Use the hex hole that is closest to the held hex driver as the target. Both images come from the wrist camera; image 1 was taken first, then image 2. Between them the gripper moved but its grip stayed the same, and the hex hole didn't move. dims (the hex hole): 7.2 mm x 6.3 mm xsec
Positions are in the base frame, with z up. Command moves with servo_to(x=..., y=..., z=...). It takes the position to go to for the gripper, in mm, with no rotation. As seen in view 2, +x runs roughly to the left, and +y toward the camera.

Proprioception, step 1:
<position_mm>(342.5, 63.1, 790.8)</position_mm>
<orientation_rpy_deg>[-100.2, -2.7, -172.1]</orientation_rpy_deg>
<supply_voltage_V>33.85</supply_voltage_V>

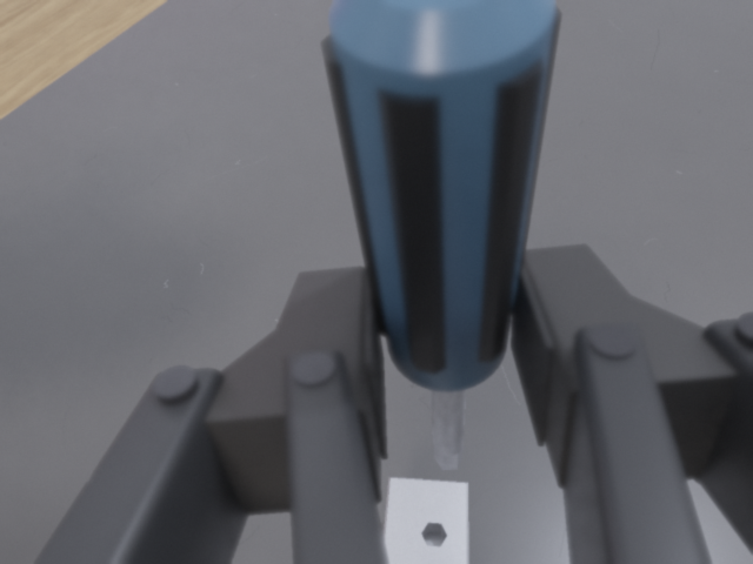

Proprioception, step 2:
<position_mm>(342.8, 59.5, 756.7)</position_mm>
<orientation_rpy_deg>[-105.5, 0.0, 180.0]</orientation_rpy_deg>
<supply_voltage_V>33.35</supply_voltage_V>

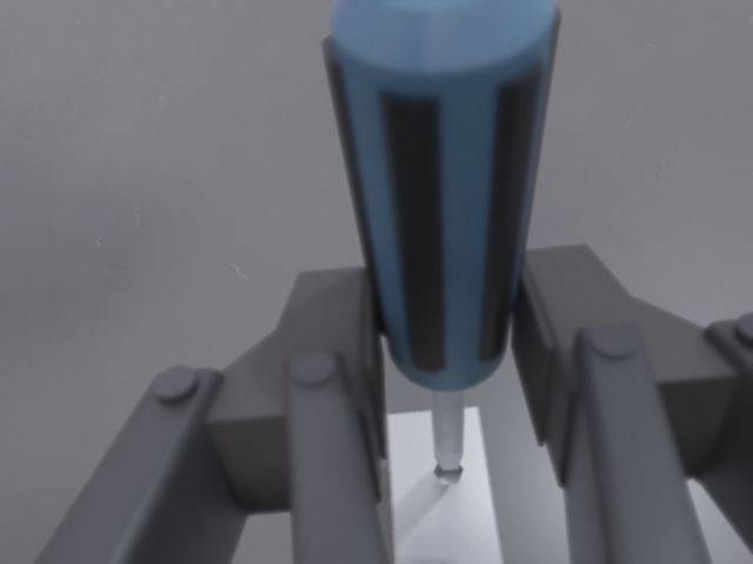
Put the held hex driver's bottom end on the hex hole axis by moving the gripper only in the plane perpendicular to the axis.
servo_to(x=342.9, y=59.5, z=756.7)
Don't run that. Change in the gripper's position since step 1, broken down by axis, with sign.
(0.3, -3.6, -34.1)
